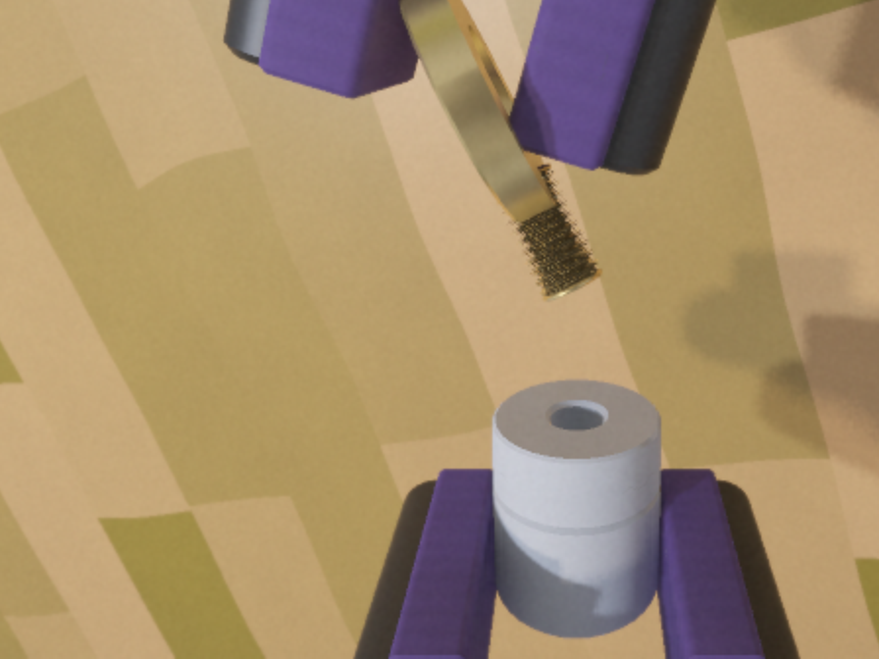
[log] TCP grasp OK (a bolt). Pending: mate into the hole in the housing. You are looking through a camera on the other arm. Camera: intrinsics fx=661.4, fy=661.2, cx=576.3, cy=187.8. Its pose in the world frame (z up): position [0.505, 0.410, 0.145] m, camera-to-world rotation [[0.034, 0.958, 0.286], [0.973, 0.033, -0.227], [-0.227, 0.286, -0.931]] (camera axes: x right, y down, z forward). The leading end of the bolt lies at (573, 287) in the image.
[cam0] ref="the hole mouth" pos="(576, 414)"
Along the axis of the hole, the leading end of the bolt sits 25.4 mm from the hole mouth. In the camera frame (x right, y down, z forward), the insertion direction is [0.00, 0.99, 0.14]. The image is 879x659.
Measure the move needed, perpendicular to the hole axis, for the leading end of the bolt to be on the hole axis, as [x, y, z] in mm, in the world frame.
[3.8, -5.8, -25.5]
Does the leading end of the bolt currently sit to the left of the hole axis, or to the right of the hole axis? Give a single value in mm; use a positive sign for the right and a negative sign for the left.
-0.3
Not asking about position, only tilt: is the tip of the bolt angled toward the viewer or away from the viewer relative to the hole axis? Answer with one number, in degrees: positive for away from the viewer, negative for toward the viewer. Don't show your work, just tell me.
-9
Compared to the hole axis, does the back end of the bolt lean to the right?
No
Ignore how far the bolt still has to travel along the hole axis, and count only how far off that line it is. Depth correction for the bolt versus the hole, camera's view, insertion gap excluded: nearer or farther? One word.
farther
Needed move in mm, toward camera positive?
-26.4 mm
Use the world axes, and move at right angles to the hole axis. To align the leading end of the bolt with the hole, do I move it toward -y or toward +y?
-y
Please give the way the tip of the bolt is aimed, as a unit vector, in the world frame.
[0.87, 0.46, 0.17]
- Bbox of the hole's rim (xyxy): [549, 402, 603, 427]
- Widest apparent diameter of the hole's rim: 54 px
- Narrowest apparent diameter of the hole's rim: 26 px
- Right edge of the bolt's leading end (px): (603, 272)
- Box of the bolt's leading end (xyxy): [543, 272, 603, 302]
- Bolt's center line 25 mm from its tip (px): (449, 29)
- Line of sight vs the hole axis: 63°
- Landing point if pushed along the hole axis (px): (573, 552)
